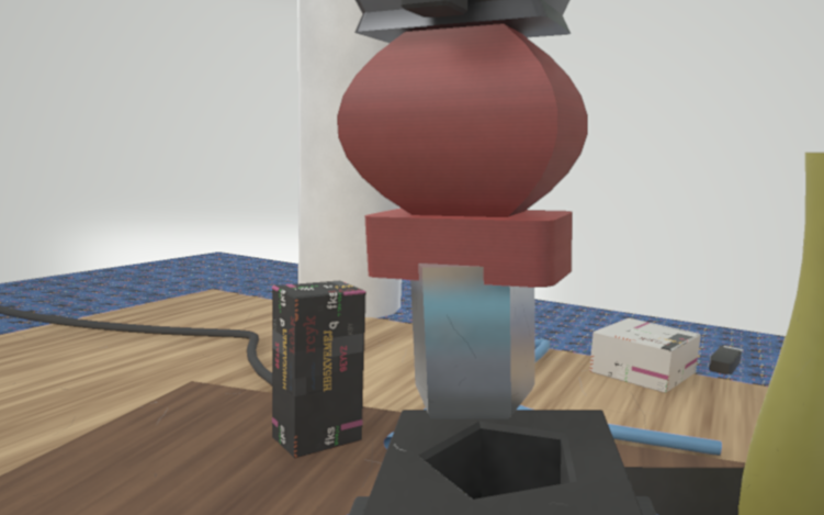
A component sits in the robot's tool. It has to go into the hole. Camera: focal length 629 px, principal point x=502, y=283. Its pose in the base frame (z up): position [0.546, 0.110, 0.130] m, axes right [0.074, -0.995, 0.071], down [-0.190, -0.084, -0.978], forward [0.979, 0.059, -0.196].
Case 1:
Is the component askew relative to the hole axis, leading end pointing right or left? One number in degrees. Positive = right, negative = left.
1

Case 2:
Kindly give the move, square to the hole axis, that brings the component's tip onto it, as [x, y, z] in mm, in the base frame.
[-4.8, -5.8, 0.3]

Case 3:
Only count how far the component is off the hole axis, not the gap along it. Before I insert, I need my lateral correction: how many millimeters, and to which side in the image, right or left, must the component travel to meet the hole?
5.3 mm, right

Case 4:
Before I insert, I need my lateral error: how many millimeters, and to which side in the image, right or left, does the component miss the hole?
5.3 mm, left

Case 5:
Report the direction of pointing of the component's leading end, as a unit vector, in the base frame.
[0.02, -0.08, -1.00]

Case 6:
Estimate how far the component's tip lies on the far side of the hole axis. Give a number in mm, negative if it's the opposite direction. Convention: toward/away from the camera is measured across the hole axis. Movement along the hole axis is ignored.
5.3

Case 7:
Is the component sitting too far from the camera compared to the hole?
Yes

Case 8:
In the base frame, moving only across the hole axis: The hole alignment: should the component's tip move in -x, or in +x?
-x

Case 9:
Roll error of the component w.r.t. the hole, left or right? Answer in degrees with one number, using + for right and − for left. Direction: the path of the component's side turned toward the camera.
-19

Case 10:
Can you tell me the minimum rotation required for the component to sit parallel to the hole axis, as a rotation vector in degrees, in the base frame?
[1, 0, 0]
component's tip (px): x=473, y=397
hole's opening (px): x=502, y=455
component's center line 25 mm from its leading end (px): x=470, y=267
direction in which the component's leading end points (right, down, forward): [0.01, 0.98, 0.21]
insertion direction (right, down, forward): [0.00, 0.98, 0.21]
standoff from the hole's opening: 9.1 mm
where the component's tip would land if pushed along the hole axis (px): x=474, y=442
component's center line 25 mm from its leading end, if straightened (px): x=472, y=267
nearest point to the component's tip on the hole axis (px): x=502, y=408
